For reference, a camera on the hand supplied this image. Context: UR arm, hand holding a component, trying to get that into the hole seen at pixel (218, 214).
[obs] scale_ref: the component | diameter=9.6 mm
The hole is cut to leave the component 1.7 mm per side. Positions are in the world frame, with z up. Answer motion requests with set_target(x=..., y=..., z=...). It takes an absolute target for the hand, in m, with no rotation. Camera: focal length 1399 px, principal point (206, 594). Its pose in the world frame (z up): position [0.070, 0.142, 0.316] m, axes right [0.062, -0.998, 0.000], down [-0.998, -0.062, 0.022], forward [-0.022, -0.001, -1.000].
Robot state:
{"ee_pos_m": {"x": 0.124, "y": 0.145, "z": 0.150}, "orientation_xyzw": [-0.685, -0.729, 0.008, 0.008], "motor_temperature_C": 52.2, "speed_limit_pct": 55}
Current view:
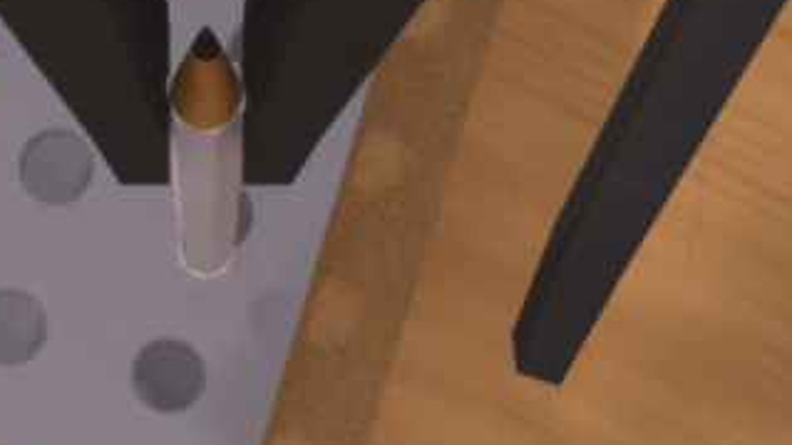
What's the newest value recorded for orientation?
[-0.685, -0.729, 0.008, 0.008]
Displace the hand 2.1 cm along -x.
set_target(x=0.103, y=0.145, z=0.150)
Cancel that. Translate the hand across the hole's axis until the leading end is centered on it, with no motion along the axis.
set_target(x=0.135, y=0.143, z=0.150)
